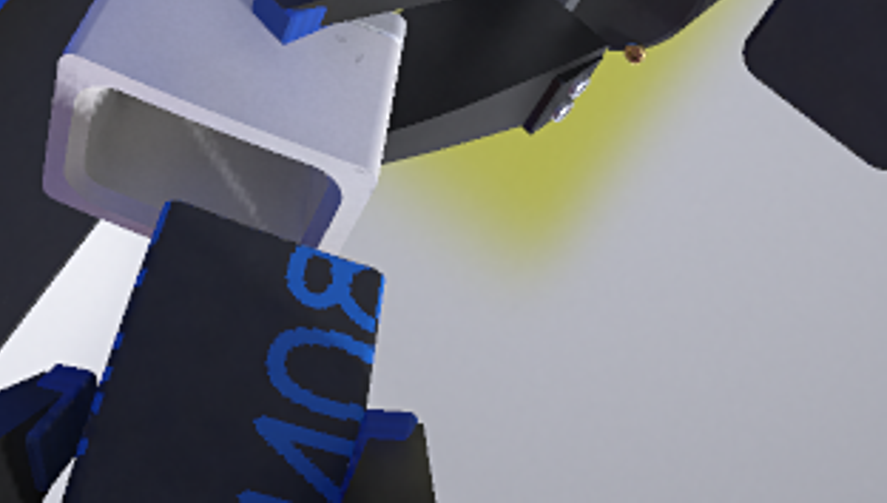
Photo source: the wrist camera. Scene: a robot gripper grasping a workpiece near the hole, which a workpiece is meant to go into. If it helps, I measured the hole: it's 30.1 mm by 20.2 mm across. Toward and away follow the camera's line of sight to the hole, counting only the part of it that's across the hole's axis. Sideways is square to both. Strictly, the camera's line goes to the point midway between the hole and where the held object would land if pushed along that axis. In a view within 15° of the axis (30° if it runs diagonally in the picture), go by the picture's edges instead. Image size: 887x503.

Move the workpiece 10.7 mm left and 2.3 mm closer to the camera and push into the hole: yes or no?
Yes. It's already straight, so go ahead.
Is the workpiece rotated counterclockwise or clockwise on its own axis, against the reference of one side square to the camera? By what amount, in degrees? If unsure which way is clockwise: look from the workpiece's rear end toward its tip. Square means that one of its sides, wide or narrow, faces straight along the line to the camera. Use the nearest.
Clockwise, 5.5°
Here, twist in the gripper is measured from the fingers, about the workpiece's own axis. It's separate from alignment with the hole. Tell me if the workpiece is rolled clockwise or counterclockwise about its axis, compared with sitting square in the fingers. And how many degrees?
Clockwise, 24.1°
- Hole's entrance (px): (195, 188)
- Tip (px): (262, 269)
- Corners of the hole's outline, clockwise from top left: (92, 90), (332, 184), (289, 269), (75, 188)
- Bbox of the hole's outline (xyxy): [75, 90, 332, 269]
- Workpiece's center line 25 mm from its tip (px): (217, 450)
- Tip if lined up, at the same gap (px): (180, 230)
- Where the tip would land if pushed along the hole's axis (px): (273, 226)
